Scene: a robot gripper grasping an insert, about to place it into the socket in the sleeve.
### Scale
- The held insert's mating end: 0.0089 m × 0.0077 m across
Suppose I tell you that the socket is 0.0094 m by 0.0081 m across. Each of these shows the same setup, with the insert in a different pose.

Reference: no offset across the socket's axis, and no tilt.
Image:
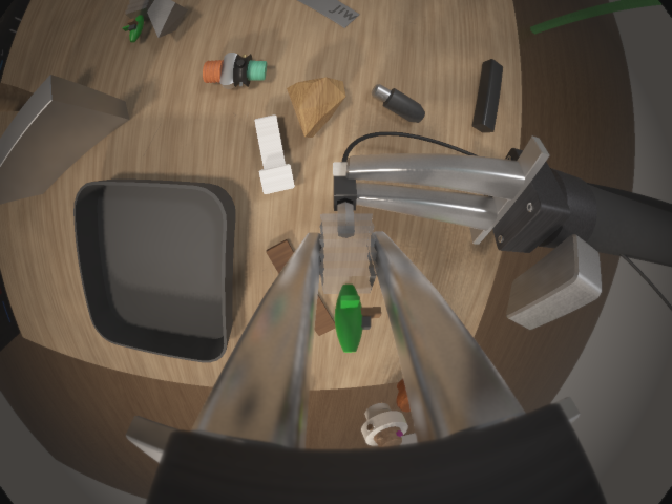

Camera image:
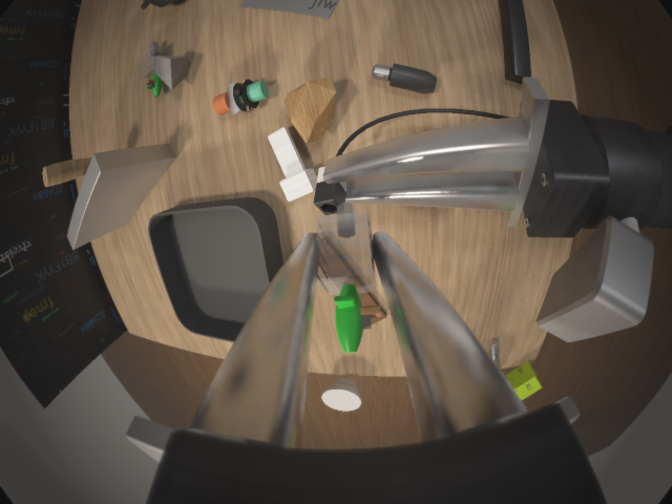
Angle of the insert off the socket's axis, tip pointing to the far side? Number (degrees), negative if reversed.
+6

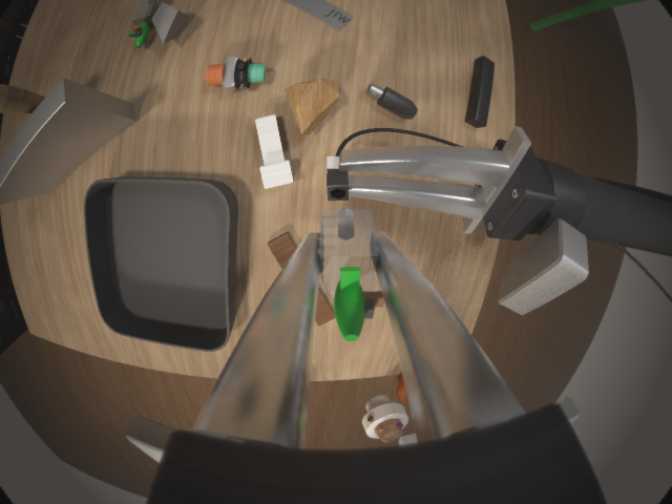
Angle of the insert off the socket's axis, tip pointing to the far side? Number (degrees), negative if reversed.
+18
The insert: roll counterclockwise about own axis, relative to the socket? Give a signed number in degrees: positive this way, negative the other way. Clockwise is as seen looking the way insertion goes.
-1
